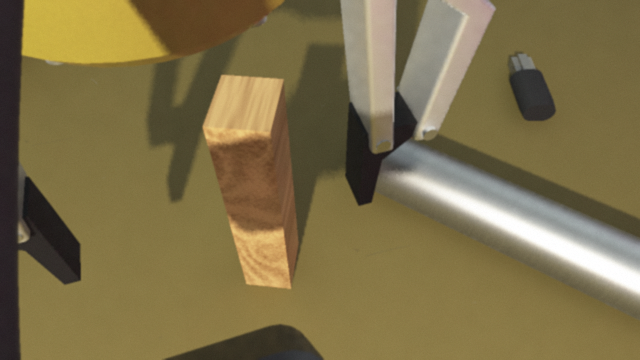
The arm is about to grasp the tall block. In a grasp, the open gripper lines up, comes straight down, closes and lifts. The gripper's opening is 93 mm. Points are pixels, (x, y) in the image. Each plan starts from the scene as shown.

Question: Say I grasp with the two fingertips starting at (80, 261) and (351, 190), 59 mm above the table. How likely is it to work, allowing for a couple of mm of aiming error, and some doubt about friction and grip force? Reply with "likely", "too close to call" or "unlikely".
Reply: unlikely

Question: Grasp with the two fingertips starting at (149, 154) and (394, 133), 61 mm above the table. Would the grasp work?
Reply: No

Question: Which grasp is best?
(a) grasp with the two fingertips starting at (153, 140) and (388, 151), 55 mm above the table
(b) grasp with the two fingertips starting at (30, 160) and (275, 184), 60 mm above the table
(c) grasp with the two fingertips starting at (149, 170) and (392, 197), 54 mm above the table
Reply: (c)

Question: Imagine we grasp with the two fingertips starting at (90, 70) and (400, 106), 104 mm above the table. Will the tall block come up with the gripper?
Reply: No

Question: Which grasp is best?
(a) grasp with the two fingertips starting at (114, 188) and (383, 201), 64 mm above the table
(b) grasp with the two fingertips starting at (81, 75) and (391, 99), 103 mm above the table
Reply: (a)
